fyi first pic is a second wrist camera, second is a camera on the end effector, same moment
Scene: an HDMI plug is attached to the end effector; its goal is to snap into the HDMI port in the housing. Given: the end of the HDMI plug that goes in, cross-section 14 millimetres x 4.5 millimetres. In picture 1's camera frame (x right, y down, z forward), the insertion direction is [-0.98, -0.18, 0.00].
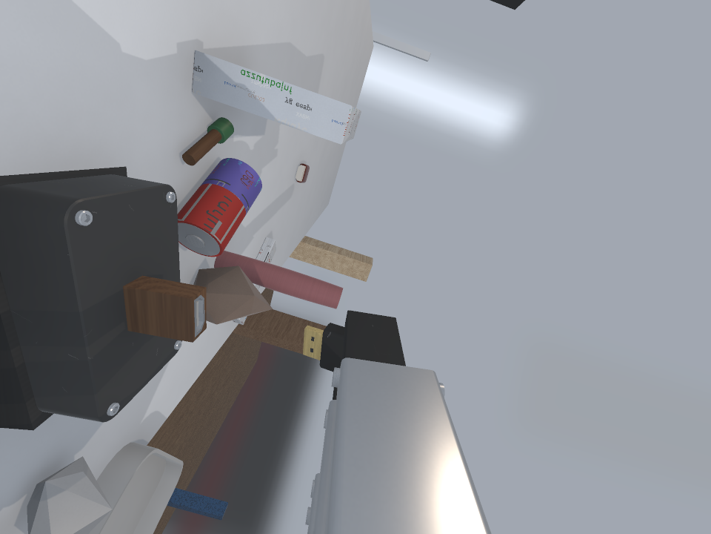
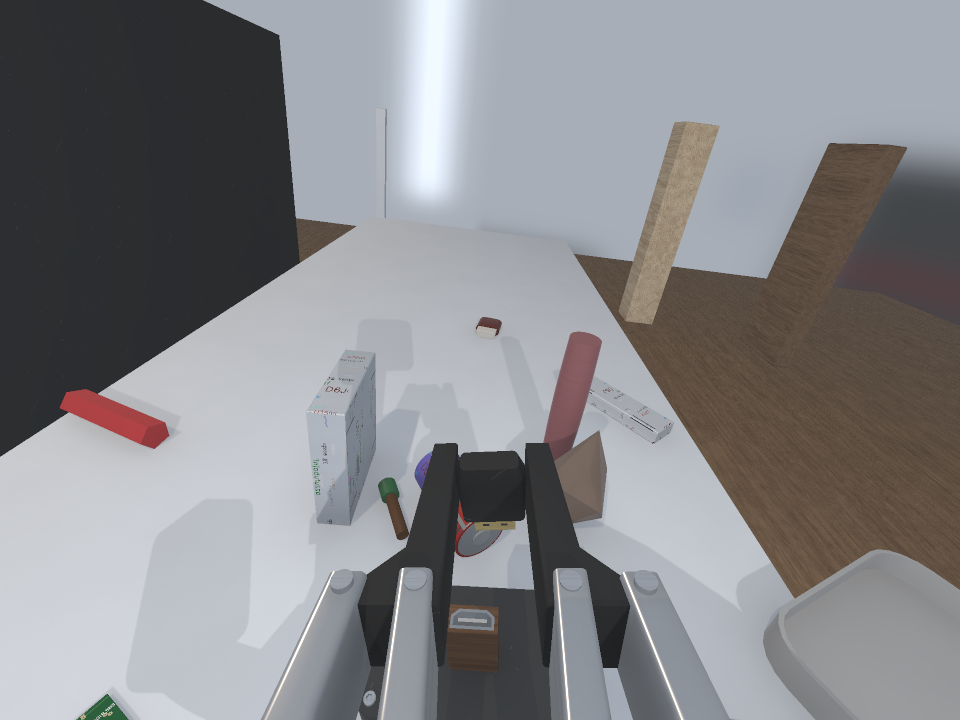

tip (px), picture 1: [305, 338]
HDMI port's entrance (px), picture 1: [199, 314]
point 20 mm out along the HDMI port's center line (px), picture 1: [248, 323]
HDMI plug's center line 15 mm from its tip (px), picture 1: [337, 349]
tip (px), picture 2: [495, 524]
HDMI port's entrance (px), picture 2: [472, 619]
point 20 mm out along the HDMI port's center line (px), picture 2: [470, 586]
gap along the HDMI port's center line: 42.3 mm
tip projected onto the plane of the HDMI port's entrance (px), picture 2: [496, 597]
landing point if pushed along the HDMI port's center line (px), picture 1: [211, 321]

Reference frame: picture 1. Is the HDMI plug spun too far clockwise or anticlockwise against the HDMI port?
anticlockwise

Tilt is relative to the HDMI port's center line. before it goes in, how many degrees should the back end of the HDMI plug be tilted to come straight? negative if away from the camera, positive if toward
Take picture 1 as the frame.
-13°

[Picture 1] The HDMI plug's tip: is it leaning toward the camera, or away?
away

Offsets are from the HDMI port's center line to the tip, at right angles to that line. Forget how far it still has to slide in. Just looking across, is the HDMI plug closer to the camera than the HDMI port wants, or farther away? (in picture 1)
farther away

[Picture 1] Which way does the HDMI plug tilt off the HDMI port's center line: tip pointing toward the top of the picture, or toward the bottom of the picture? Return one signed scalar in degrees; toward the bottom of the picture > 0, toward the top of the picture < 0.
-7

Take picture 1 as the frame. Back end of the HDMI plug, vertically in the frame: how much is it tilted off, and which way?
7°, down

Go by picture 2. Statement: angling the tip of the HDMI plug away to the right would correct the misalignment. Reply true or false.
false

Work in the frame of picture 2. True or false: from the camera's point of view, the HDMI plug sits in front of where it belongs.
False

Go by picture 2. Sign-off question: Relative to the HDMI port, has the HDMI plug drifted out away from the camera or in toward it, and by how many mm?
Out away from the camera, 8.0 mm
